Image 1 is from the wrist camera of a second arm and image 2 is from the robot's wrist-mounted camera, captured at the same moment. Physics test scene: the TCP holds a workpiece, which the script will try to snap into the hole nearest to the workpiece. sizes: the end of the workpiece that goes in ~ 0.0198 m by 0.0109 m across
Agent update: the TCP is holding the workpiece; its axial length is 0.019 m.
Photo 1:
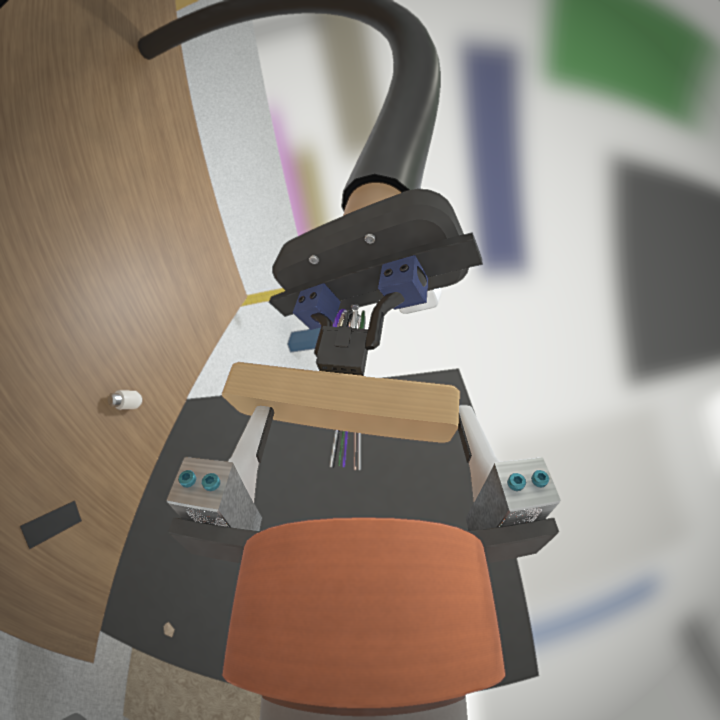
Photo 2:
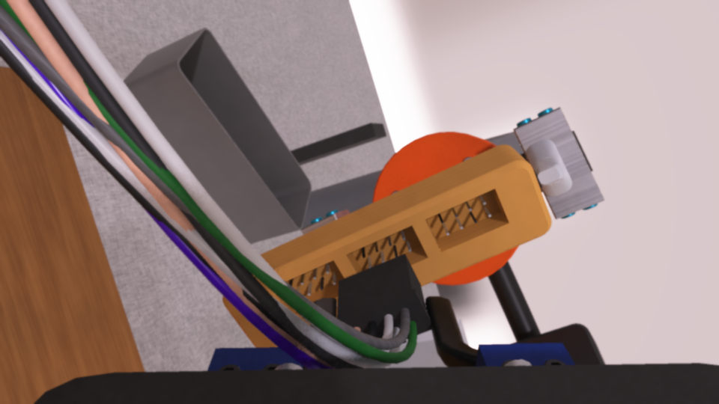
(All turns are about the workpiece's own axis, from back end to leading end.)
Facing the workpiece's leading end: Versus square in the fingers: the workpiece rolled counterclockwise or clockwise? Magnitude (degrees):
25 degrees clockwise

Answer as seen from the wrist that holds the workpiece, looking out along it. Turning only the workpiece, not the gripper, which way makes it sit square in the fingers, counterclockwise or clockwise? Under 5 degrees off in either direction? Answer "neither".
clockwise

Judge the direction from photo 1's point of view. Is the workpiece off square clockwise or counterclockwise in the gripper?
clockwise

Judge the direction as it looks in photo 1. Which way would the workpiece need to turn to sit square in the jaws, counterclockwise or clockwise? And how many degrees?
25 degrees counterclockwise

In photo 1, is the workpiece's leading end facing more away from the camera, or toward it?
toward
